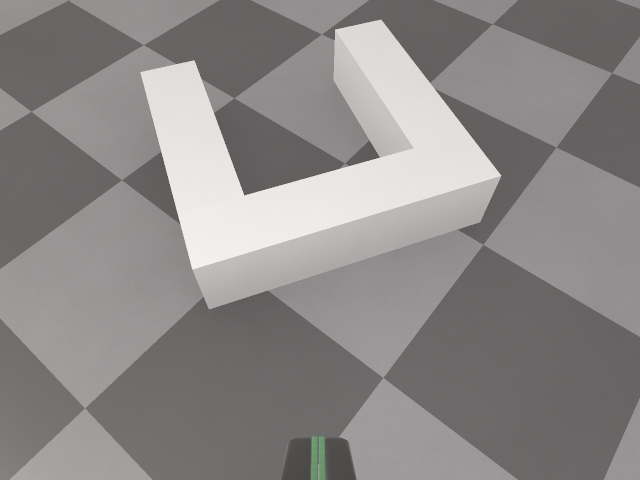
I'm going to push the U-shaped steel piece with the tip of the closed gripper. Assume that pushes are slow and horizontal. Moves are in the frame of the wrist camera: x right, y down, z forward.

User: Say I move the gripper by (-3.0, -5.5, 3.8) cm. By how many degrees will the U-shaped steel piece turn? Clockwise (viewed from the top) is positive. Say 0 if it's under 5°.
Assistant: 21
